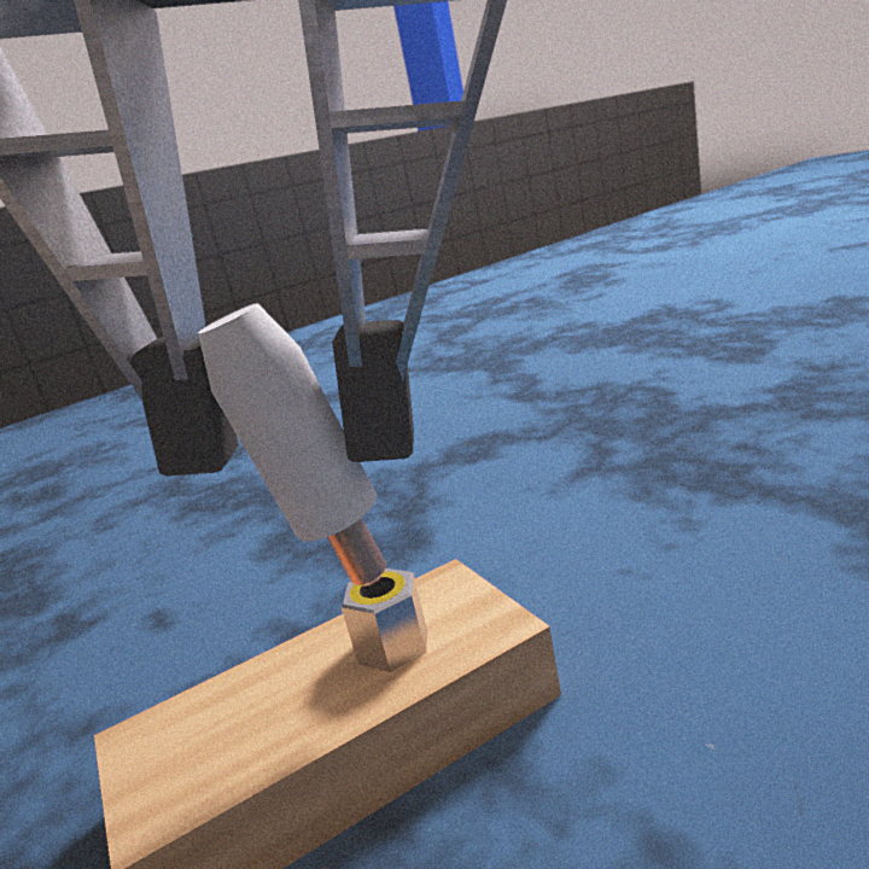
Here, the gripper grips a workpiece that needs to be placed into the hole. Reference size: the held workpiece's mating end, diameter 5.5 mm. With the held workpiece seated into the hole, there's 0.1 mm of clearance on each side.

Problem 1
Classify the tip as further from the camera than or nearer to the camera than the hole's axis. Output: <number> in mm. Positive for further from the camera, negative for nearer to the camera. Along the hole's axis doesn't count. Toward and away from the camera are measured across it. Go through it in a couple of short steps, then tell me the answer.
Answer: Tip at [371, 576], hole at [377, 587]
Gap along the axis ≈ 6.5 mm
Pushed straight in, it lands at [381, 614]
Its miss has a component of 27.3 px nearer to the camera
Scale that way ≈ 3.65 px/mm
Offset = 27.3 / 3.65 = 7.5 mm
So: -7.5

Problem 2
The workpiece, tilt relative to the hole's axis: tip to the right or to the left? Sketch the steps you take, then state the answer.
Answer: Tip at [371, 576]
30 mm back along its center line: [268, 391]
If it were straight, that would be at [315, 375]
The difference has a component of 50.3 px to the left
At about 8.06 px/mm, that's 50.3 / 8.06 = 6.2 mm
Its rear end leans asin(6.2 / 30) = 12° that way, so its tip points to the right
So: Right

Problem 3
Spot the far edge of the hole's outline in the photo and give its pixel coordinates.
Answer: [374, 578]

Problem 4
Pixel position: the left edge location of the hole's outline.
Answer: [359, 593]

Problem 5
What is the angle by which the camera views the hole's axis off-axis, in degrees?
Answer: 59°
